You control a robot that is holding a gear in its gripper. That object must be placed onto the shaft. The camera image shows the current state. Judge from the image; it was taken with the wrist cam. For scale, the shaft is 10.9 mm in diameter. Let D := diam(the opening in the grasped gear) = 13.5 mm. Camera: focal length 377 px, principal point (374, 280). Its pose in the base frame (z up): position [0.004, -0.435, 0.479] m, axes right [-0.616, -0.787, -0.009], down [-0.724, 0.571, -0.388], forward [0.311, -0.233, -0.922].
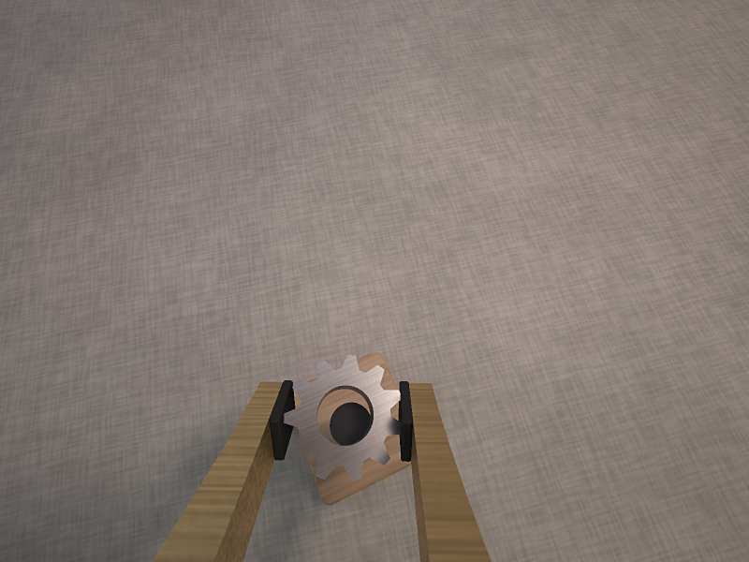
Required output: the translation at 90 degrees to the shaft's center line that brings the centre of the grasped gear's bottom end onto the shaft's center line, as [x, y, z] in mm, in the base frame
[-2.5, -0.2, 0.0]

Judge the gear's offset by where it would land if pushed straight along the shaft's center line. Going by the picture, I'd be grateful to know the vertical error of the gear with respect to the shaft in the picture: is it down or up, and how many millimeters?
Up, 2 mm

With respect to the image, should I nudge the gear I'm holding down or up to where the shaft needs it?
down

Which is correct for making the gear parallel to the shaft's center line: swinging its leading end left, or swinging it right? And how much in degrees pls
7.0° right

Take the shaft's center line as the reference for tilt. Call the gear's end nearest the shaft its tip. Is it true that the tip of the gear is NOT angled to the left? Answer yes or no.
no

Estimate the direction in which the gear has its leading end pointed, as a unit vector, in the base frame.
[0.08, 0.09, -0.99]

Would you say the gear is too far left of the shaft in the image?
Yes

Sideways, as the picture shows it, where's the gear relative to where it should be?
Too far left

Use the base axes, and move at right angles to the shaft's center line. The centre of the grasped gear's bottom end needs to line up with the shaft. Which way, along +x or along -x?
-x

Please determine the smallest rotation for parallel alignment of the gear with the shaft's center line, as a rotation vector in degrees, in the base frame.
[-5, 5, 0]

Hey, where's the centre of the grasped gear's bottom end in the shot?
(344, 416)

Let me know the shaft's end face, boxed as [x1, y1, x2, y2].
[329, 402, 372, 447]

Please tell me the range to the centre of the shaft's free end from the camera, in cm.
10.4 cm

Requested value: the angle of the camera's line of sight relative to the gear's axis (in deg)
3.3

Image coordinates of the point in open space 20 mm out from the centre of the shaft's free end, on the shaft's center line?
(344, 420)

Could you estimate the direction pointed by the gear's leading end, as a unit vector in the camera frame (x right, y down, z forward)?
[-0.11, 0.38, 0.92]

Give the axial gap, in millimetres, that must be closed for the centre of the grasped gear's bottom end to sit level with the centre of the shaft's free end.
Unclear from nearly end-on: roughly 0 to 12 mm. A look from the side would settle it.

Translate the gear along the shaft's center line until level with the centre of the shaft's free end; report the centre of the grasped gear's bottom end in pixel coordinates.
(344, 416)
